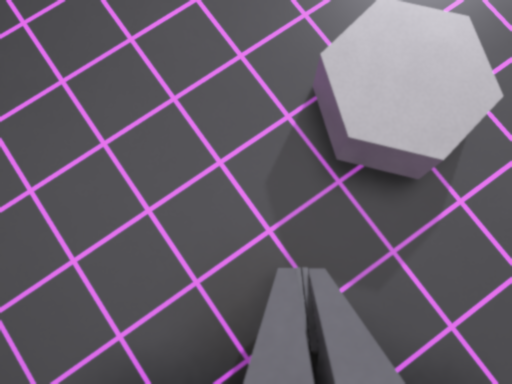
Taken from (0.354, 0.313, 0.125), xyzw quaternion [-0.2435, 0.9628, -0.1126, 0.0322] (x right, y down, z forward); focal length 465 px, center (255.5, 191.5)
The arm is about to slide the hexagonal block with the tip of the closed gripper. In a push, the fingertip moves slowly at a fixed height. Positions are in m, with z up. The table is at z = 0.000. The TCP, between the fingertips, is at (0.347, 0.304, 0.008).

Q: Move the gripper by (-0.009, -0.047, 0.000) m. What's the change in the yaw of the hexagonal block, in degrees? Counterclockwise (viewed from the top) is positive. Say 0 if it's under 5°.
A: 18

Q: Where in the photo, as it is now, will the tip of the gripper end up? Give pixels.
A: (412, 140)

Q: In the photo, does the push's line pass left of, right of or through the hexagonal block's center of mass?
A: Right of it

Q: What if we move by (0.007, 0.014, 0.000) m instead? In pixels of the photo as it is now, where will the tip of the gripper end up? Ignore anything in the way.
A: (249, 322)

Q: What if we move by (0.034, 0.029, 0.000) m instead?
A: (122, 322)

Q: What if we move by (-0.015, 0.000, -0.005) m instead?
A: (349, 312)
